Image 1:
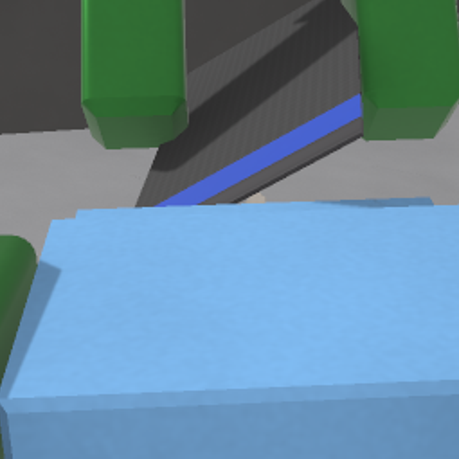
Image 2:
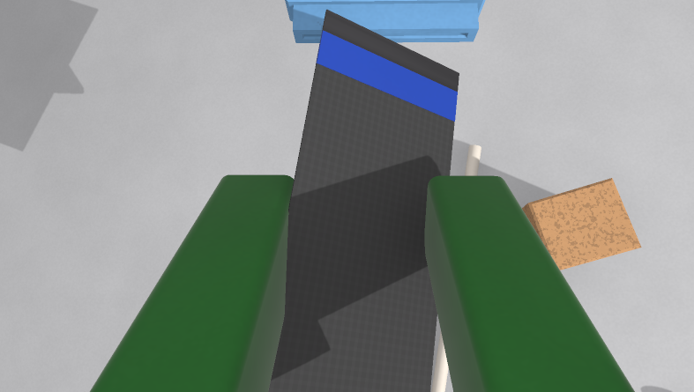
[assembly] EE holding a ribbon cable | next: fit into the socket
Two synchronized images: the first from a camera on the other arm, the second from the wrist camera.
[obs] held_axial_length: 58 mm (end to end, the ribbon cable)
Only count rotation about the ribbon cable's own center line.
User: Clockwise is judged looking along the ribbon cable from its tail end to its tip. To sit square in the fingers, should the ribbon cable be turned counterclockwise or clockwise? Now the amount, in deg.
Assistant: Counterclockwise, 31°

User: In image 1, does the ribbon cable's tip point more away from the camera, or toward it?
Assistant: Toward
